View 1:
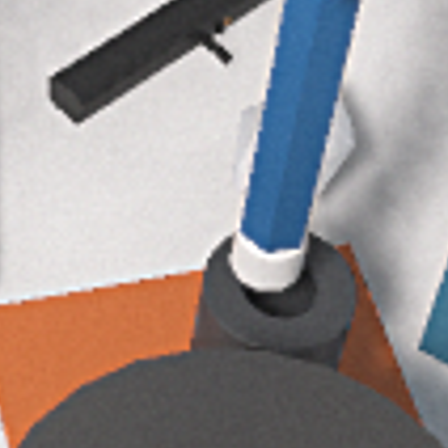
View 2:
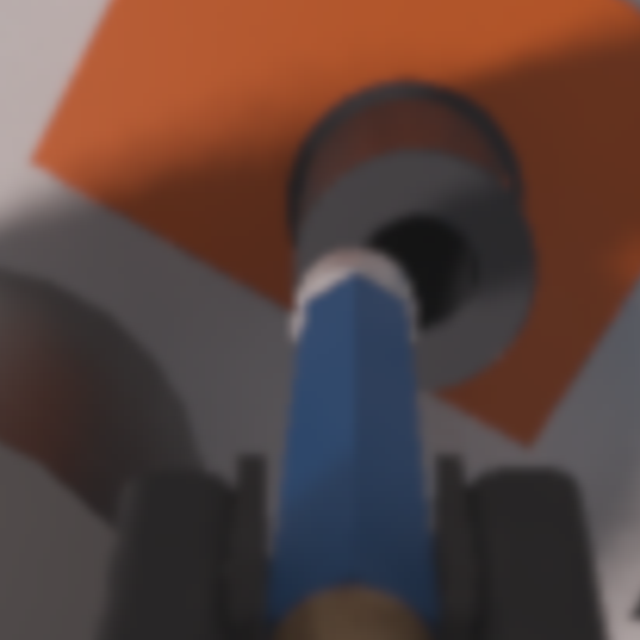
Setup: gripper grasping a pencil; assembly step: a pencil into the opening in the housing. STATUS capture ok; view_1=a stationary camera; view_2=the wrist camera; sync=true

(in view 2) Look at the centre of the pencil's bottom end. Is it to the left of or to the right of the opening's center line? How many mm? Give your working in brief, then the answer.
Leading end at [354, 304], opening at [416, 274]
Gap along the axis ≈ 11.5 mm
Pushed straight in, it lands at [354, 278]
Its miss has a component of 61.7 px to the left
Scale that way ≈ 10.45 px/mm
Offset = 61.7 / 10.45 = 5.9 mm
Answer: 5.9 mm left
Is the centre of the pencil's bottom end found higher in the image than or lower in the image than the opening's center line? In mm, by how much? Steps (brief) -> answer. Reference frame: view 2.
Leading end at [354, 304], opening at [416, 274]
Gap along the axis ≈ 11.5 mm
Pushed straight in, it lands at [354, 278]
Its miss has a component of 3.9 px toward the bottom of the picture
Scale that way ≈ 10.44 px/mm
Offset = 3.9 / 10.44 = 0.4 mm
Answer: 0.4 mm lower
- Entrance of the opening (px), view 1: [280, 285]
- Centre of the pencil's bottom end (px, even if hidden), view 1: [265, 264]
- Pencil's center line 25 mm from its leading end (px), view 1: [288, 159]
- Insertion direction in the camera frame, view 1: [-0.03, 0.61, 0.79]
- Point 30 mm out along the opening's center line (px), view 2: [428, 350]
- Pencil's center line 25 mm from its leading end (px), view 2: [354, 375]
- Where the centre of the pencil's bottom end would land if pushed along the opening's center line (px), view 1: [255, 308]
